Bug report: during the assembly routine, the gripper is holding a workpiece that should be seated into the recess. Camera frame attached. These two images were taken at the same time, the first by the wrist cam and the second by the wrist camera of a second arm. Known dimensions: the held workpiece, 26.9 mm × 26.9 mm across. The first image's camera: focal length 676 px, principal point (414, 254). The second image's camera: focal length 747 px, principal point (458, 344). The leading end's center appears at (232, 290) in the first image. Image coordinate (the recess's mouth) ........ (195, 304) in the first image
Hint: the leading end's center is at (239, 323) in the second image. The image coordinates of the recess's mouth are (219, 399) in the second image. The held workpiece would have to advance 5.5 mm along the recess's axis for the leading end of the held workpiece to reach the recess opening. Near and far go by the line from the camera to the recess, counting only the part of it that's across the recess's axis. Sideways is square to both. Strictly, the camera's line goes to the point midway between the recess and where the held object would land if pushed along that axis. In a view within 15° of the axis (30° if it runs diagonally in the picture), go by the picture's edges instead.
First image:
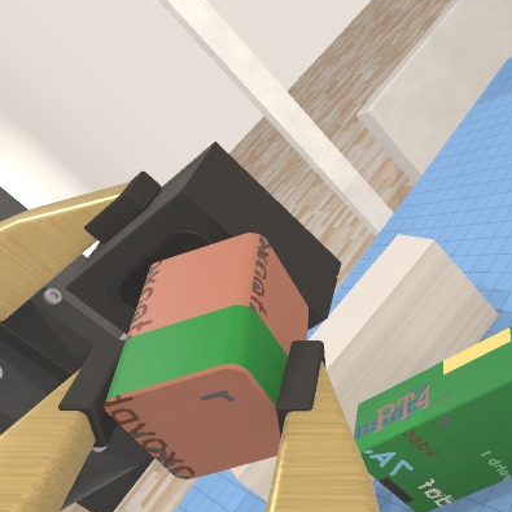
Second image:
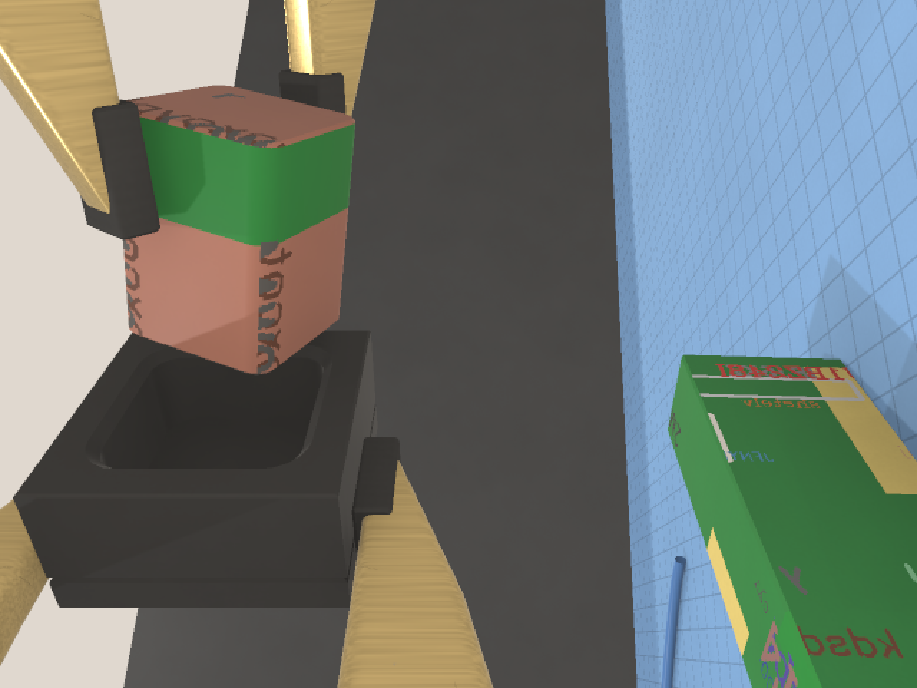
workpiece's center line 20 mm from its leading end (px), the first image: (219, 359)
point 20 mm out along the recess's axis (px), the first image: (164, 364)
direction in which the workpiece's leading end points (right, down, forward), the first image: [-0.08, -0.64, 0.76]
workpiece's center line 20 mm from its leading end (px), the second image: (241, 213)
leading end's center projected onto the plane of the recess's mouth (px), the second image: (244, 350)
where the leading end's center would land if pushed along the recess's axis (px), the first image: (239, 275)
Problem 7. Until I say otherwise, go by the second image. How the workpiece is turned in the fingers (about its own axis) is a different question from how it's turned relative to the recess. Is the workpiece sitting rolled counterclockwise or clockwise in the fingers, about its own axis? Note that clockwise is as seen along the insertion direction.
counterclockwise
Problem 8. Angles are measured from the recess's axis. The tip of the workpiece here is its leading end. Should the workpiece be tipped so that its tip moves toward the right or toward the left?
Its tip should move toward the right.
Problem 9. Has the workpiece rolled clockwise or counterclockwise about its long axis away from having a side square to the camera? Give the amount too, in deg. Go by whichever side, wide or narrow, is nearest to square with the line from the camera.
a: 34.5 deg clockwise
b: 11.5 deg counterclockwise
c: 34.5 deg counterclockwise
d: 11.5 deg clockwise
a
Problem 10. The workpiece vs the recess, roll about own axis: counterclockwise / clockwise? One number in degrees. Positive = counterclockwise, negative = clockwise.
-20.8
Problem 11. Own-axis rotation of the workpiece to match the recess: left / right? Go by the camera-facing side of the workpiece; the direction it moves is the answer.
right
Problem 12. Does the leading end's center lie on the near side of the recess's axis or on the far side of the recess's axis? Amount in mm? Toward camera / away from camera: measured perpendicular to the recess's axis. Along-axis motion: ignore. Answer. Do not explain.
13.7 mm to the far side
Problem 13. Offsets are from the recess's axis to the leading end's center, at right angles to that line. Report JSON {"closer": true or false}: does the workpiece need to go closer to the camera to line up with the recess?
{"closer": true}
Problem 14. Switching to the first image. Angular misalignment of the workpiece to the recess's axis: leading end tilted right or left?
left
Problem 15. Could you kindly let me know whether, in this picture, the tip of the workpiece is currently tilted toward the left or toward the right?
The tip is tilted toward the left.
